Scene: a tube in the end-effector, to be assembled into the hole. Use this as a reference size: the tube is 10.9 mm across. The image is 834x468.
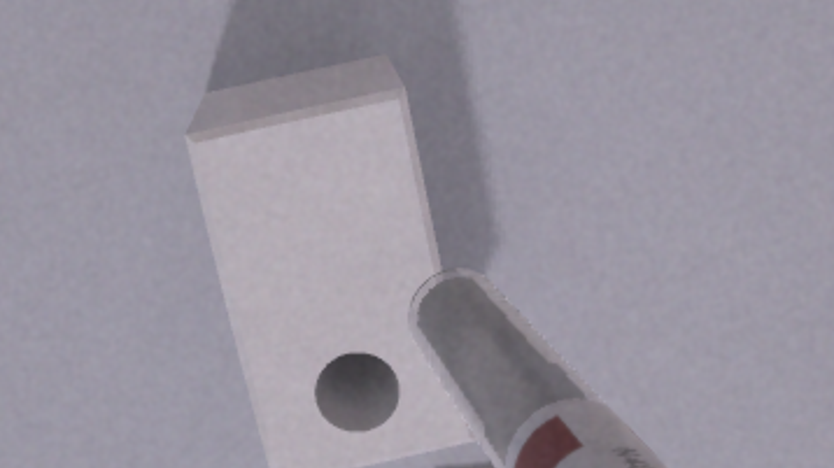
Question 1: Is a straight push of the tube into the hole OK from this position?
Not yet. Tilt the tube's tail end 6.1° to the left, pivoting on its leading end. Shift the tube 13.9 mm to the left and 18.9 mm further from the camera. Then push it straight in.

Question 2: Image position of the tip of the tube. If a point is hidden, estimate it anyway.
(454, 313)

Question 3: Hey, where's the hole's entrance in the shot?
(357, 392)

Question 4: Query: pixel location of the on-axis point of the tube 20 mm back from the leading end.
(499, 371)

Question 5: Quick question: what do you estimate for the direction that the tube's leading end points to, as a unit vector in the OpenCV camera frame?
[-0.31, -0.25, 0.92]

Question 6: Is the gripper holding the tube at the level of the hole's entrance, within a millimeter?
No

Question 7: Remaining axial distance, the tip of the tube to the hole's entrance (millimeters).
33.2 mm

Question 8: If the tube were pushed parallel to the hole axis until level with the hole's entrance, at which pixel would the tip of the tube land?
(425, 240)

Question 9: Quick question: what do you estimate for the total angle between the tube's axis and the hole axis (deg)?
6.2°
